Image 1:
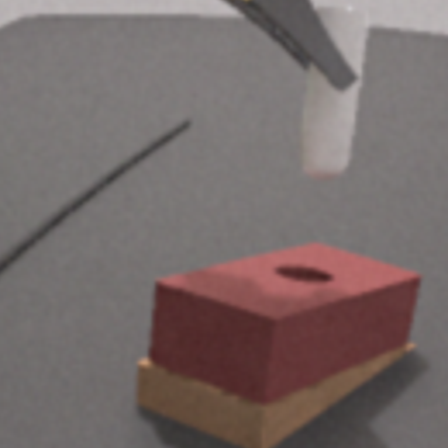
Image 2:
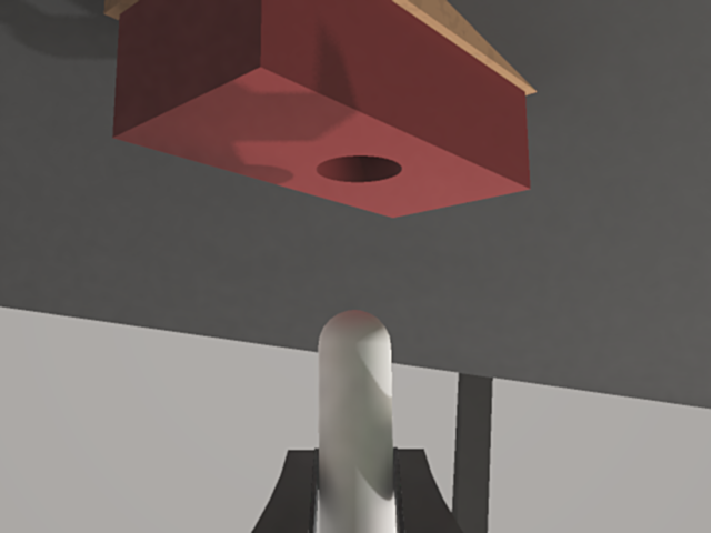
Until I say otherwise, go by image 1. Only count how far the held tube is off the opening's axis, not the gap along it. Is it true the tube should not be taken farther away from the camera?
No
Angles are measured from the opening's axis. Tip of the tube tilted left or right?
Right
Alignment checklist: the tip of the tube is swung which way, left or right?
right
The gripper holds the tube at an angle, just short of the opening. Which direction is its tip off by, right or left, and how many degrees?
Right, 2 degrees
